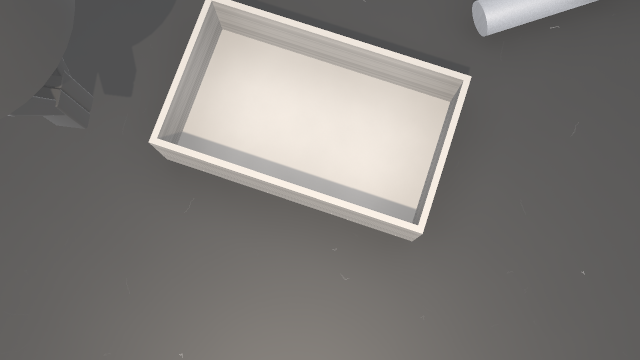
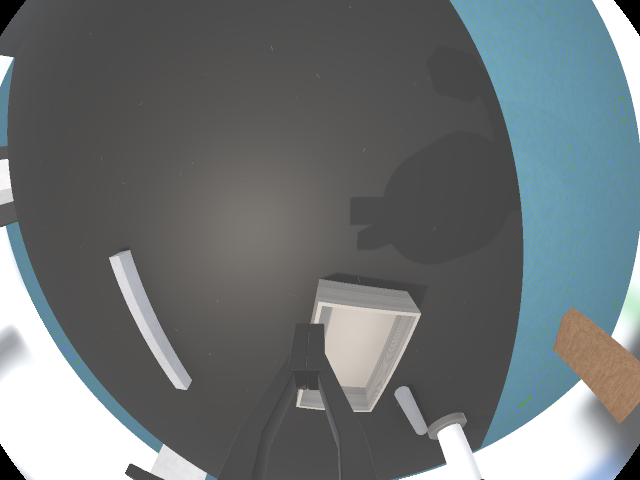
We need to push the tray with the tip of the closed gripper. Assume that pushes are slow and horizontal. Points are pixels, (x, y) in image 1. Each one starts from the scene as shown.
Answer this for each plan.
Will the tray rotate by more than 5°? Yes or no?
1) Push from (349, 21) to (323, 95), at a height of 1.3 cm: No
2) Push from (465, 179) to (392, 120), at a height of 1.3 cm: Yes
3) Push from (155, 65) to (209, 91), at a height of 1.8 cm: No
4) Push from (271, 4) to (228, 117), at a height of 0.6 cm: Yes
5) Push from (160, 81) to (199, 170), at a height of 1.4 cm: Yes
